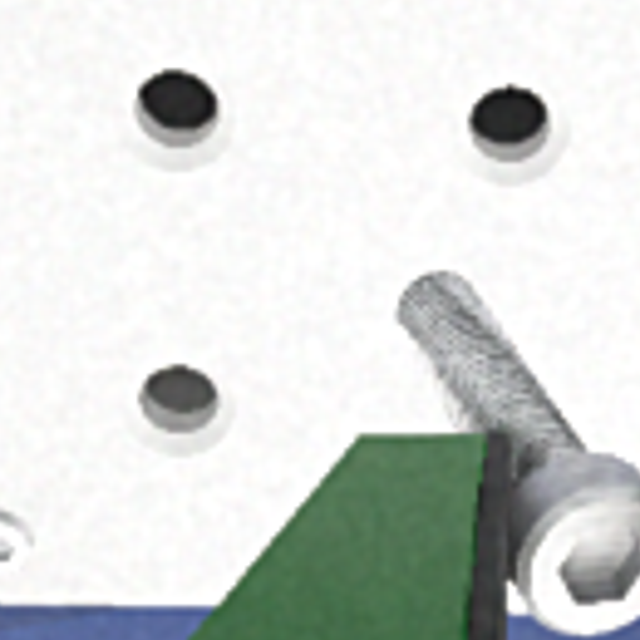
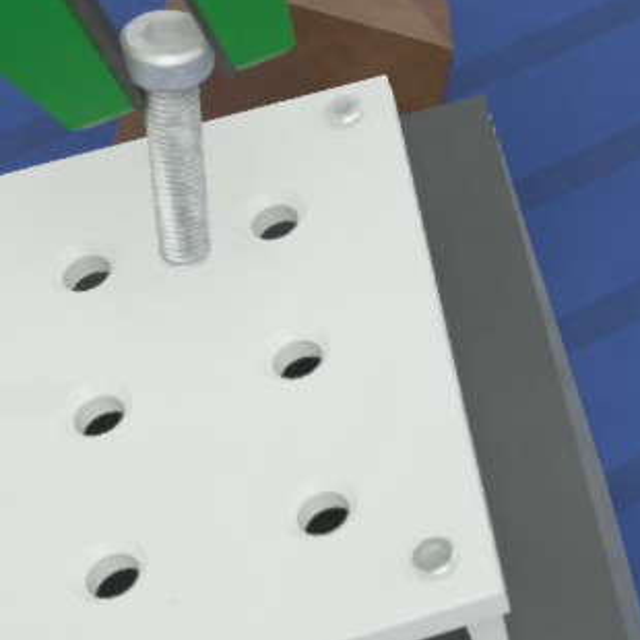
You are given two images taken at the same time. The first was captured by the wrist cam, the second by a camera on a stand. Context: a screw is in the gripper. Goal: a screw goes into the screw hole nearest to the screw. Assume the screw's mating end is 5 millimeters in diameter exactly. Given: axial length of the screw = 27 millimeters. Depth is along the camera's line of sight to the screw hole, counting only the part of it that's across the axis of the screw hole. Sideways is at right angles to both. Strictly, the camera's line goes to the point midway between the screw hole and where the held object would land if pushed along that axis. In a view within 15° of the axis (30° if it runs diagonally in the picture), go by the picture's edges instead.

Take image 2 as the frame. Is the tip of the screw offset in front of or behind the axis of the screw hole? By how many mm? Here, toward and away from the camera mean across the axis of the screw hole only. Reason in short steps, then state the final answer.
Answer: Image 2: tip at (185,253), screw hole at (294,352)
Image 1: tip at (435,308), screw hole at (510,131)
Let g be the gap along the axis, d the offset away from image 2's camera, and s the offset to the right in image 2
s ≈ -5.3 mm
In image 2 it looks 13.2 mm out along the axis: 0.67 g + 0.74 d + 0.01 s = 13.2
In image 1 it looks 9.1 mm out along the axis: 0.38 g - 0.92 d - 0.03 s = 9.1
Solving: g = 21.0 mm, d = -1.1 mm
Answer: in front, 1.1 mm
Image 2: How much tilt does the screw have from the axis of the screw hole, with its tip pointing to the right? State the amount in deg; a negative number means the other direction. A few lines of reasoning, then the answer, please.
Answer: Tip at (185,253)
20 mm back along its center line: (171,96)
If it were straight, that would be at (114,111)
The difference has a component of 58.3 px to the right
At about 11.5 px/mm, that's 58.3 / 11.5 = 5.1 mm
Its rear end leans asin(5.1 / 20) = 15° that way, so its tip points to the left
Answer: -15
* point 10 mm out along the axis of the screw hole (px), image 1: (518,196)
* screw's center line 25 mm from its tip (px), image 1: (585,538)
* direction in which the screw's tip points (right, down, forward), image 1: [-0.33, -0.43, 0.84]
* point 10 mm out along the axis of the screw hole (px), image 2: (266,293)
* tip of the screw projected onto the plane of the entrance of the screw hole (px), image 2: (249,380)
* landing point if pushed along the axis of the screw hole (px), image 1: (429,158)
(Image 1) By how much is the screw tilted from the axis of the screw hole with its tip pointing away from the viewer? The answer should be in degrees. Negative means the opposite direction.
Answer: 0
